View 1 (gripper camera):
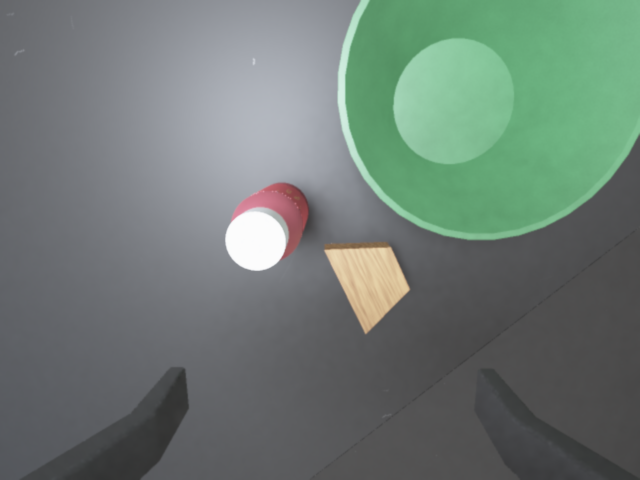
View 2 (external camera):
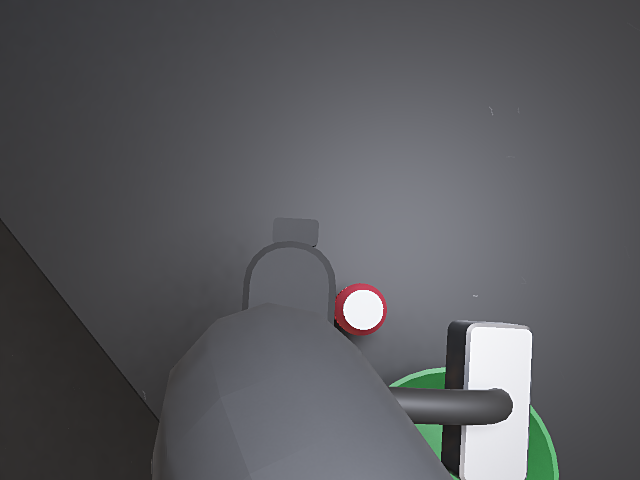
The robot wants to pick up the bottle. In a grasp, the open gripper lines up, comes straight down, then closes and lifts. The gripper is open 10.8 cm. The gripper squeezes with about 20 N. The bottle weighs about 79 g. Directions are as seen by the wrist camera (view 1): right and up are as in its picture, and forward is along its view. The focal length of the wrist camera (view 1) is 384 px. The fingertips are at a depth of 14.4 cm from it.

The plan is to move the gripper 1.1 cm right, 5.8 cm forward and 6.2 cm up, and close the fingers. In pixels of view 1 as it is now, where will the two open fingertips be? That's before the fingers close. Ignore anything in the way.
[245, 229] and [451, 228]

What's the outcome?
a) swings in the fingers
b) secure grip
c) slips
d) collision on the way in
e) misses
d
